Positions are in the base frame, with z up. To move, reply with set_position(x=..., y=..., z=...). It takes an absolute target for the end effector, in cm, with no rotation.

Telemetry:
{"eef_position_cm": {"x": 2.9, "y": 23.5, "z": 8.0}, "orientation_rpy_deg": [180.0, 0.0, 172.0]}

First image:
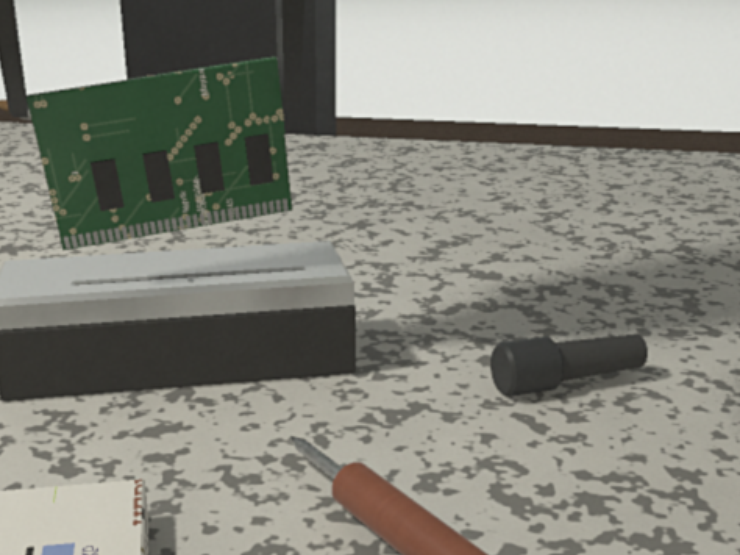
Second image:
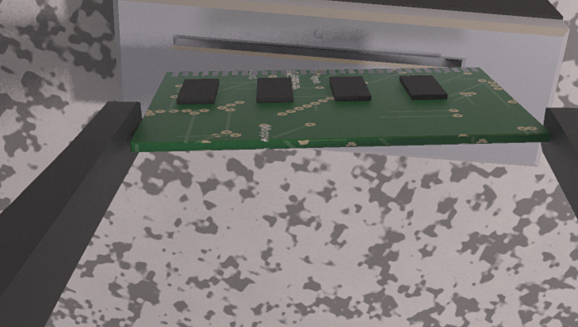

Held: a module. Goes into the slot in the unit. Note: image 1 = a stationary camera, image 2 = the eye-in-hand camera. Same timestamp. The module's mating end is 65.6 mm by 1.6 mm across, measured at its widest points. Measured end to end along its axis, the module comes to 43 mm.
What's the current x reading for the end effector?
2.9
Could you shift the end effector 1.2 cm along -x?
set_position(x=1.7, y=23.5, z=8.0)
